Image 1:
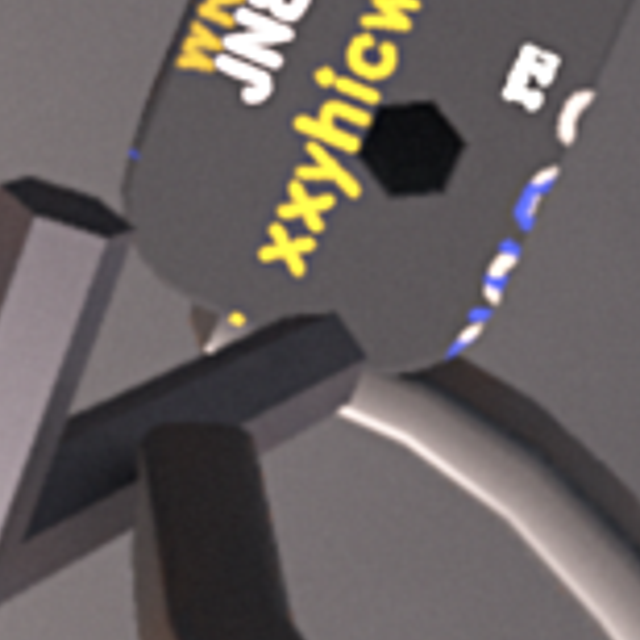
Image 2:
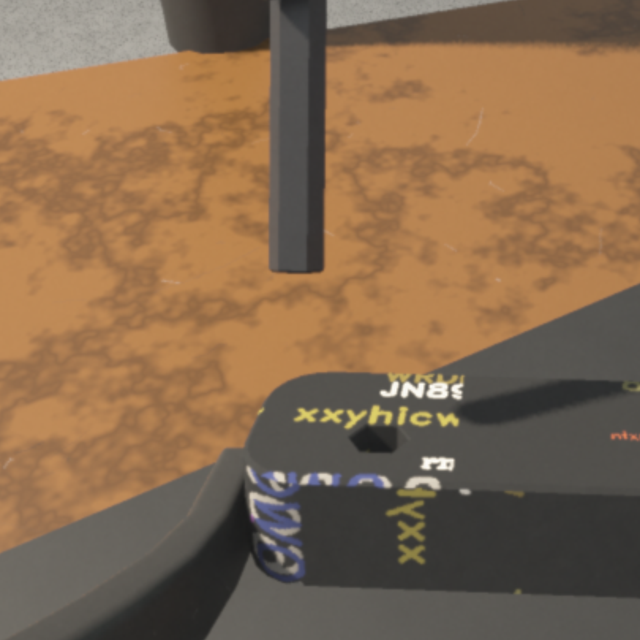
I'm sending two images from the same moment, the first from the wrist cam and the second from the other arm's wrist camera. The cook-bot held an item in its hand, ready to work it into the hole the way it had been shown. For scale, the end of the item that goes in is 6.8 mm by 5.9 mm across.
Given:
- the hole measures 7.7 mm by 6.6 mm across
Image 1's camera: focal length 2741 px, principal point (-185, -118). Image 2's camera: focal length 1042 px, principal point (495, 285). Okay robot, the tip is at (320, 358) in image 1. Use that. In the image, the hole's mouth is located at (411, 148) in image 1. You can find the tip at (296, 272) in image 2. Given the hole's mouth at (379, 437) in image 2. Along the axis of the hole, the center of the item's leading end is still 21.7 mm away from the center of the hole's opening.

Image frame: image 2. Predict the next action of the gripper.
Tilt the item's tail end 3° to the left and 20° nearer to the camera, pivoting on its tip. Roll it 3° clockwise, as seen from its tail end. Shift the item 9.4 mm to the right and 4.2 mm nearer to the camera. Then slide it straight in.
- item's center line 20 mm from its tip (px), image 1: (201, 420)
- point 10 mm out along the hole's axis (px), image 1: (413, 185)
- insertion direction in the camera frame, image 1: [0.19, -0.16, 0.97]
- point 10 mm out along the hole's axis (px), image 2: (377, 369)
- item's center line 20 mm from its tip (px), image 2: (297, 108)
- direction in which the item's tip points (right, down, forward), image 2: [-0.02, 1.00, 0.05]
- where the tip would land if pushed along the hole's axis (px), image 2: (305, 425)
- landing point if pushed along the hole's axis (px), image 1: (324, 259)

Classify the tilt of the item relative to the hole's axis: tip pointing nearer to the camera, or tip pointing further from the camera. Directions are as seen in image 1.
further

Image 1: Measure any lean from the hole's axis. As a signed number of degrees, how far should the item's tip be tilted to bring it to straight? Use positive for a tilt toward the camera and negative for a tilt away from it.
+8°

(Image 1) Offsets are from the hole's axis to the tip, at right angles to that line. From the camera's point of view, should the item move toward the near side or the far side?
Toward the near side.

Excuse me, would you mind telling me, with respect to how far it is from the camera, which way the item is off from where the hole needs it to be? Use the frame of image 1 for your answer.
Too far from the camera
